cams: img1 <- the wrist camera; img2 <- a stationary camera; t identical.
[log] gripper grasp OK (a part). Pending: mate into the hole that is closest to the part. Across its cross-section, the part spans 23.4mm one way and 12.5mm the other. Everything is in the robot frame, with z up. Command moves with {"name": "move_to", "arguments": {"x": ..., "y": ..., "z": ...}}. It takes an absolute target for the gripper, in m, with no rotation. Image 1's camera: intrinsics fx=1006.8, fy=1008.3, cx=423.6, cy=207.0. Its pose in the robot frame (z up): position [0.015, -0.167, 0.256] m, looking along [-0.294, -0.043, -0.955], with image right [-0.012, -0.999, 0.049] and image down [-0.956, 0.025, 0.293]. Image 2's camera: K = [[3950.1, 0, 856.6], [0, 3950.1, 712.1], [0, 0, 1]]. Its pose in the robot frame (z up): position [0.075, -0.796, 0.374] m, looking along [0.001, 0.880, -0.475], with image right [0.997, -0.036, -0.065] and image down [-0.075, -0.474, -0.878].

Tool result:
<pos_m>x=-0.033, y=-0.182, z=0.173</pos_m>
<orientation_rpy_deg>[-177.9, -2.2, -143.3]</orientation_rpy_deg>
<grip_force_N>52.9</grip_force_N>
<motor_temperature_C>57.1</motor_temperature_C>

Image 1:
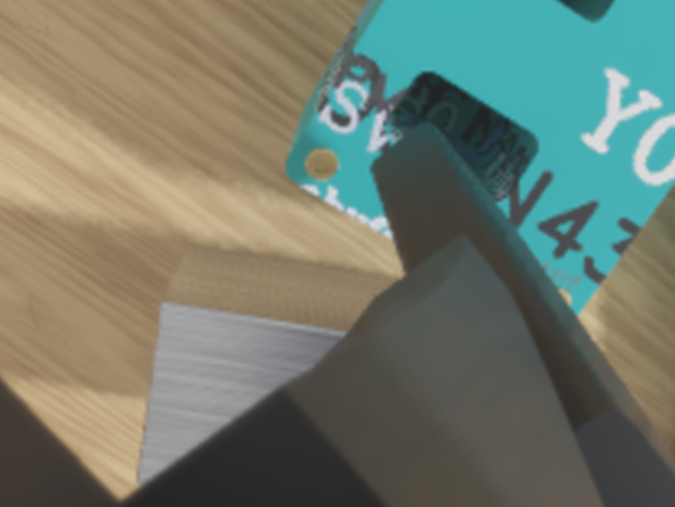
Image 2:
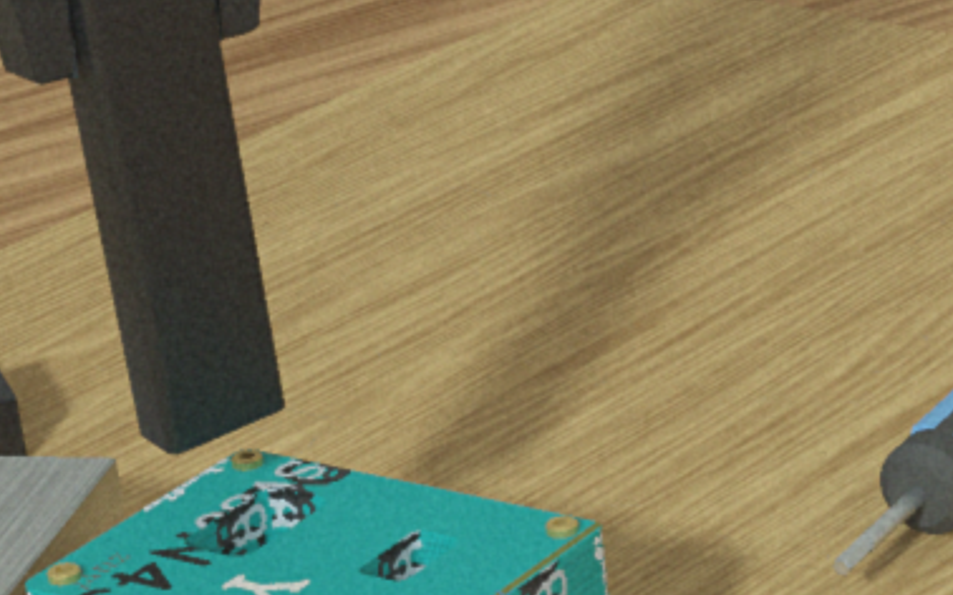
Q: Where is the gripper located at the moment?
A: x=-0.033, y=-0.182, z=0.173
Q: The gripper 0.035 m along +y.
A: {"name": "move_to", "arguments": {"x": -0.033, "y": -0.147, "z": 0.173}}
